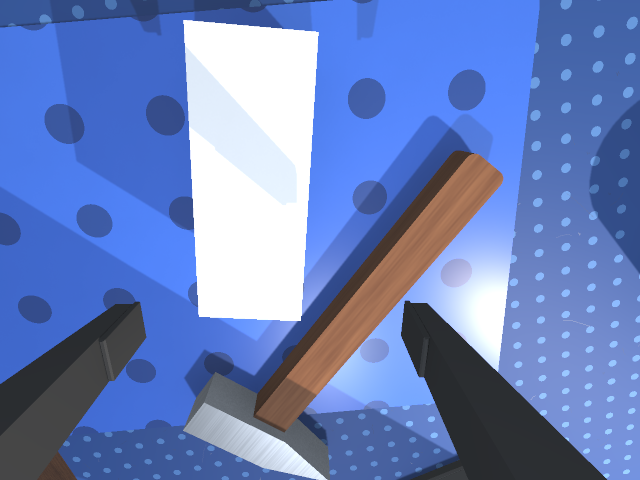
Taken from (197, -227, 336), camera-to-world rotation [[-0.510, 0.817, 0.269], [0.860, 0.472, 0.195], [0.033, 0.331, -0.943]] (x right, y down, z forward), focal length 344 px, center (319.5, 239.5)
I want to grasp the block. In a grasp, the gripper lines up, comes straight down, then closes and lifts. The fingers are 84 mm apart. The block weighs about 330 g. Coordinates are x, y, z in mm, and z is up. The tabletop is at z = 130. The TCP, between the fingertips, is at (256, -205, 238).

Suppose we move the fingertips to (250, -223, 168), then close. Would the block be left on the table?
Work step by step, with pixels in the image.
Open fingertips: (177, 218) and (345, 218)
Their height above the table: 38 mm
Way in: clear.
The fingers overlap it by 33 mm from their tips.
Width at the pads: 45 mm
Once gripped, the pads press on it head-on.
Weight: about 330 g
Center of mass: (262, 178), 20 mm horizontally from the middle of where it's gripped
The pads can hold that.
Answer: No.
